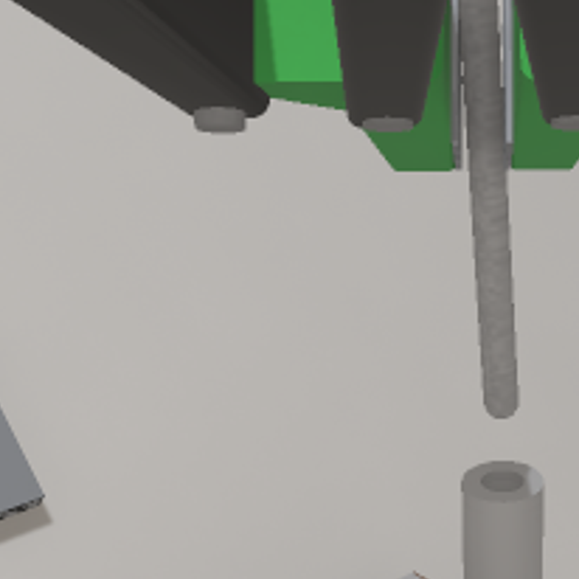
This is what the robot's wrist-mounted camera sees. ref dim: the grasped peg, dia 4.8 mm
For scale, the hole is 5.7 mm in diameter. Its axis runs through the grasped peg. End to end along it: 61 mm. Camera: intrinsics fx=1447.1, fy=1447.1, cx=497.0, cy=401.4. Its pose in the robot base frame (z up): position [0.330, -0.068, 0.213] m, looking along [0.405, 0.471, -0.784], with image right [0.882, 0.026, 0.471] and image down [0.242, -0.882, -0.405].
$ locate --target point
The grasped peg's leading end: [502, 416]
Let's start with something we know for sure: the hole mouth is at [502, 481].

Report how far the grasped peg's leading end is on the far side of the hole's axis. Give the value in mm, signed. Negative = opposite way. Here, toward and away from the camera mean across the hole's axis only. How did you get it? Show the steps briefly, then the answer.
Tip at [502, 416], hole at [502, 481]
Gap along the axis ≈ 3.1 mm
Pushed straight in, it lands at [502, 436]
Its miss has a component of 44.4 px away from the camera
Scale that way ≈ 3.67 px/mm
Offset = 44.4 / 3.67 = 12.1 mm
Answer: 12.1
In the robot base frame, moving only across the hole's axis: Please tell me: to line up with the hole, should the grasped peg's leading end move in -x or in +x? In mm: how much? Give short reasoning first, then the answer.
Move right ≈ 0.0 mm, along [0.88, 0.03, 0.47]
Move away from the camera ≈ -12.1 mm, along [0.25, 0.82, -0.51]
x: 0.0 × 0.88 + -12.1 × 0.25 = -3.0 mm
Answer: -x, 3.0 mm
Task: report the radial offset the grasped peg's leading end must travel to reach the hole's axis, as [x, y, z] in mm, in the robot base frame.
[-3.0, -9.9, 6.2]
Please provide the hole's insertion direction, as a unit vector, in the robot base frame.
[0.41, -0.57, -0.72]
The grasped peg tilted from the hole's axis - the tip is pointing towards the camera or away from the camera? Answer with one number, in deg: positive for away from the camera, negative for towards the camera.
1
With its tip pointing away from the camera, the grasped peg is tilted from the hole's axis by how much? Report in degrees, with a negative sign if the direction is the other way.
1
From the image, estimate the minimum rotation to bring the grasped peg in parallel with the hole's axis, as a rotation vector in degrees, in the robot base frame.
[0, 2, -2]
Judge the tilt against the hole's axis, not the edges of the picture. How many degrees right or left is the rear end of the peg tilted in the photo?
3° left.
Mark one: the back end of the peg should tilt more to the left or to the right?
right
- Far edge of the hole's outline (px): [502, 470]
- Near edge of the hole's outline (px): [502, 492]
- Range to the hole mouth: 18.9 cm
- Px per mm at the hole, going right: 7.7
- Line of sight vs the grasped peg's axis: 62°
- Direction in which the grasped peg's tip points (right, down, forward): [0.05, 0.88, 0.47]
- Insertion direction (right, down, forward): [0.01, 0.89, 0.46]
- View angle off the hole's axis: 60°
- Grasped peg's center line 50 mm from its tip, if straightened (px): [500, 51]
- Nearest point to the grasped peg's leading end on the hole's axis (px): [502, 460]
